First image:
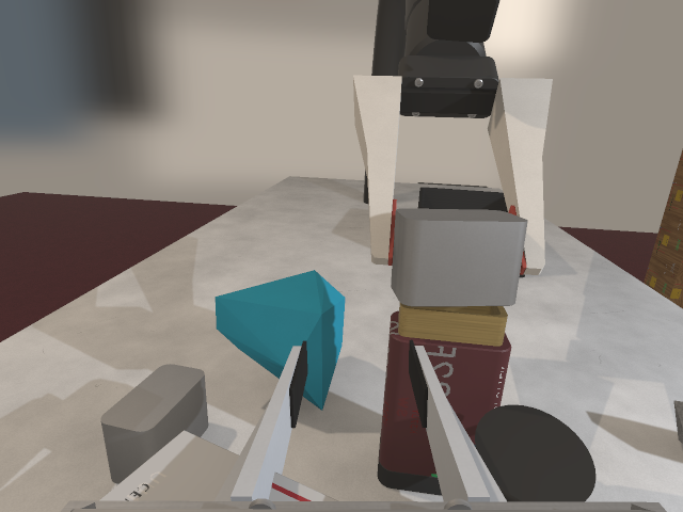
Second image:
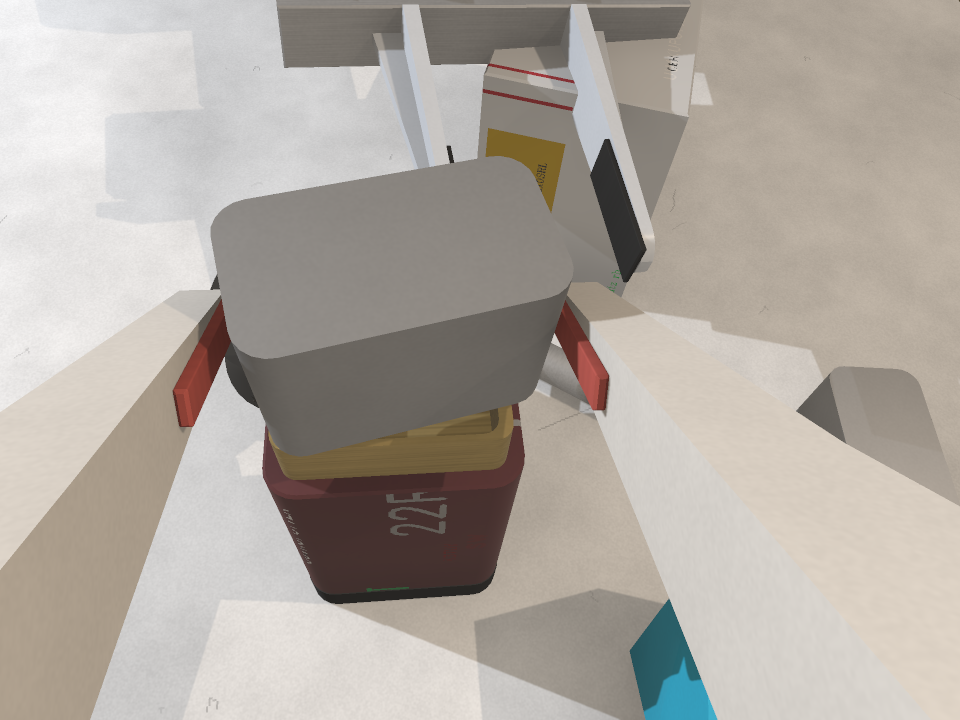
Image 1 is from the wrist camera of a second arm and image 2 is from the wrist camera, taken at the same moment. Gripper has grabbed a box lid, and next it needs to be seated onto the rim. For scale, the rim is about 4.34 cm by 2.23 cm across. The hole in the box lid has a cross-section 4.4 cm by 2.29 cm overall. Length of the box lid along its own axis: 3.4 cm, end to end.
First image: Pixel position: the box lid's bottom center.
[450, 294]
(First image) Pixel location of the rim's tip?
[451, 301]
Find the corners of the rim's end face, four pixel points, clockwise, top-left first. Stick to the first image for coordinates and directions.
[401, 286], [497, 295], [509, 318], [400, 307]
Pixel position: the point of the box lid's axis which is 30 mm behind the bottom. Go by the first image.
[458, 224]
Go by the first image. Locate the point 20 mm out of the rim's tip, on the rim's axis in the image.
[457, 257]
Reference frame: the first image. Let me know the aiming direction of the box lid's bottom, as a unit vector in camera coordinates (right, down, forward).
[-0.03, 0.96, 0.27]
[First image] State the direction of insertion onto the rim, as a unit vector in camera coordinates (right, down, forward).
[-0.04, 0.95, 0.32]
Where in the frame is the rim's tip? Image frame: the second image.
[392, 389]
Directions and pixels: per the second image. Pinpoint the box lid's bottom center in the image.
[397, 363]
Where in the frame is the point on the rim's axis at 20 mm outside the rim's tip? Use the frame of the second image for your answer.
[387, 328]
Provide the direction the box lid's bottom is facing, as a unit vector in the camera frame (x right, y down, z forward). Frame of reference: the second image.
[-0.08, 0.48, 0.87]
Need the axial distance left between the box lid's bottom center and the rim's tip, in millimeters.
4.5 mm
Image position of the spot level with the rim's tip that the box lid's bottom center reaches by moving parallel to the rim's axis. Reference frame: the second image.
[398, 375]
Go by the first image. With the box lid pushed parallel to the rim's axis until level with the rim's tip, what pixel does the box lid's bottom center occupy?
[449, 304]
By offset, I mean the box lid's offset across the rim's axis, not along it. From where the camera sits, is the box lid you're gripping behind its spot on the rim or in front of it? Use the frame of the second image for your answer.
Behind
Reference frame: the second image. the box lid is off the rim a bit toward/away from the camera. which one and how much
away, 2.9 mm
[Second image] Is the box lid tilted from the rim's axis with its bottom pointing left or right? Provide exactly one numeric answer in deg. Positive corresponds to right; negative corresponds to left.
-1
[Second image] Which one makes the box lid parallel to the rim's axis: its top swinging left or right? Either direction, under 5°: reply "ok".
ok
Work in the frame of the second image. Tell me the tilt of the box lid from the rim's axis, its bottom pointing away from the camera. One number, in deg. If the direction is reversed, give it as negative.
+3
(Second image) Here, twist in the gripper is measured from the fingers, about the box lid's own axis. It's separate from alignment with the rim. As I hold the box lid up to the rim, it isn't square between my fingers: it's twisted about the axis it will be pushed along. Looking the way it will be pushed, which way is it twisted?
Counterclockwise
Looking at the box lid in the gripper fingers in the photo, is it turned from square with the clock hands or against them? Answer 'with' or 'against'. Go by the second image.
against
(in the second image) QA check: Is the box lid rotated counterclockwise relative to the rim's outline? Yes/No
Yes
